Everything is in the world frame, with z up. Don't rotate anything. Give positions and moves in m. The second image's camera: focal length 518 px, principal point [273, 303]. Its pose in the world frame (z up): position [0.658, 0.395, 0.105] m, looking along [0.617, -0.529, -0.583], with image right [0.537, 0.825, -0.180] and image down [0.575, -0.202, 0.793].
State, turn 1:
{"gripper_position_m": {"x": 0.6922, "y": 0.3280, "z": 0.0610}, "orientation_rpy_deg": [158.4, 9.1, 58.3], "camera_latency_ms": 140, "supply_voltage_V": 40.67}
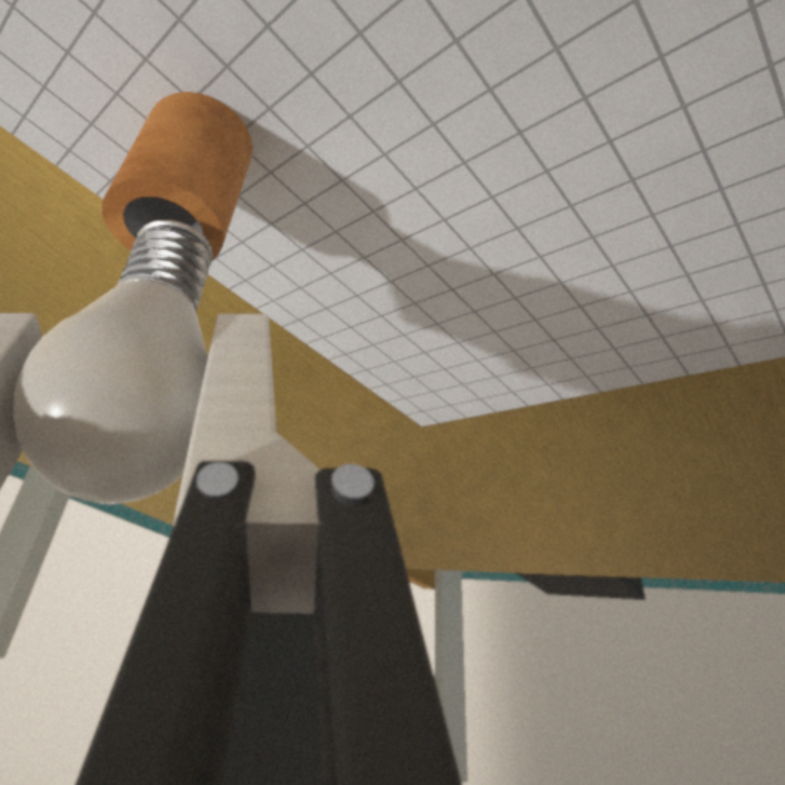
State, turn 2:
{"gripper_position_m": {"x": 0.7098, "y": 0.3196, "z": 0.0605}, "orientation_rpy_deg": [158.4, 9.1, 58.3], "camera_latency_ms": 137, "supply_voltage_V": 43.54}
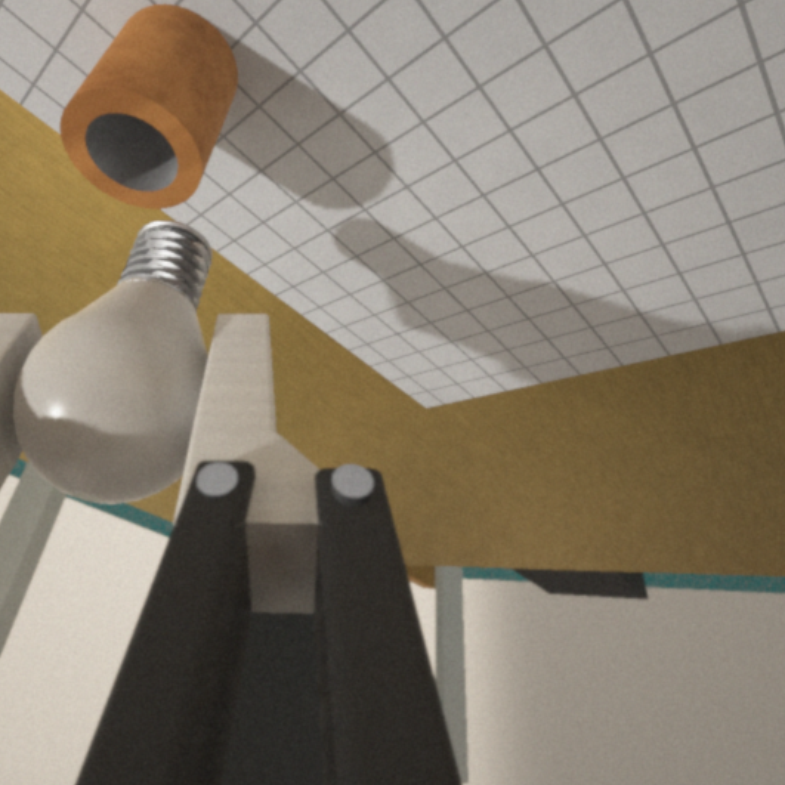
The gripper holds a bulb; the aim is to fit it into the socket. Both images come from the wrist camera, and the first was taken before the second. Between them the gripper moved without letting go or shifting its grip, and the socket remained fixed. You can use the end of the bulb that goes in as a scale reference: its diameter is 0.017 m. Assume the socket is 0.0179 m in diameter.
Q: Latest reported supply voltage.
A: 43.54 V
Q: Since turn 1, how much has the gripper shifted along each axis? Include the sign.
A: {"x": 0.0176, "y": -0.0084, "z": -0.0005}
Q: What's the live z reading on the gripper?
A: 0.0605 m
